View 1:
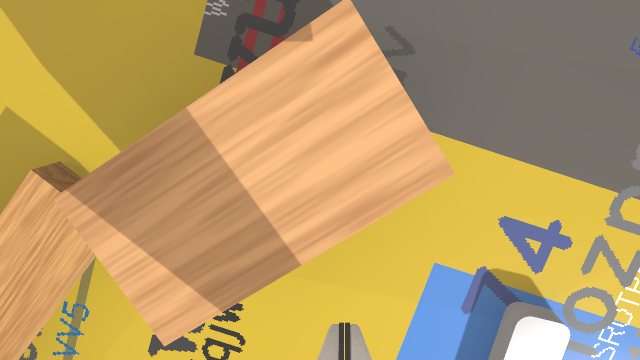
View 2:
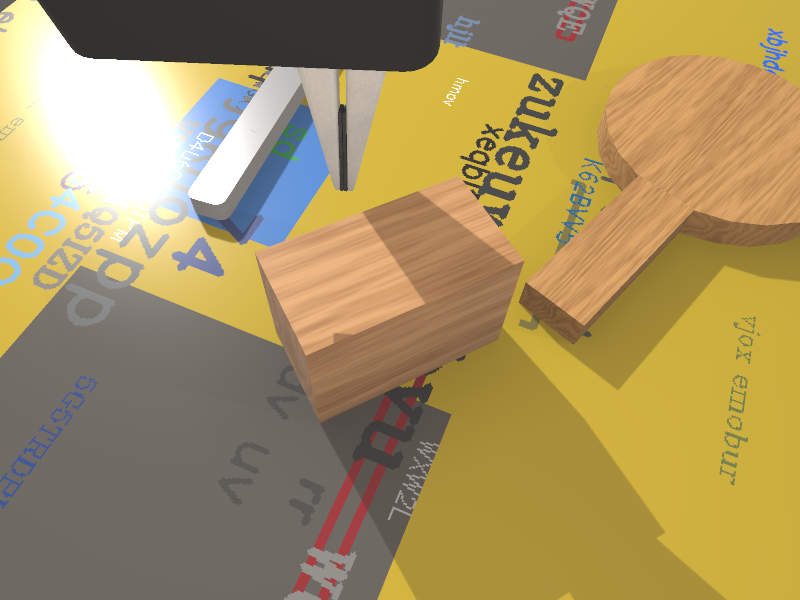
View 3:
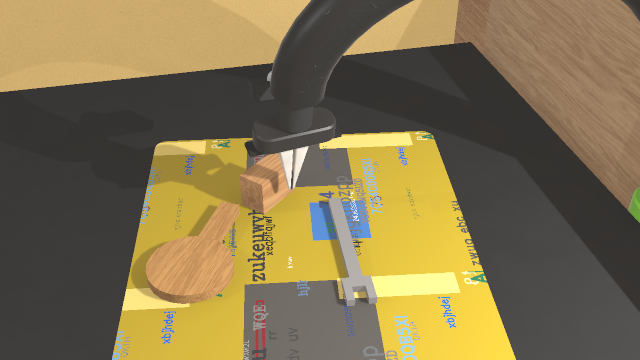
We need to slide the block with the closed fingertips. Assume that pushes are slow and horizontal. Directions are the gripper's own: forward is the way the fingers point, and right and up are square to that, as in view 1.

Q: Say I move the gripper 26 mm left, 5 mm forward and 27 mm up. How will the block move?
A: It slides, and turns clockwise by about 20° (seen from above).

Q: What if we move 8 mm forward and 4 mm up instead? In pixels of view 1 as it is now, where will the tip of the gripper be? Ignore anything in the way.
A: (344, 297)

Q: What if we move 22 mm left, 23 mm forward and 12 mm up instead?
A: (266, 239)

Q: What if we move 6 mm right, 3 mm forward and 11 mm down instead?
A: (367, 358)

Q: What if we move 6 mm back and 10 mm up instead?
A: (344, 315)

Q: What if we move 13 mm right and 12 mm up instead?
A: (399, 289)
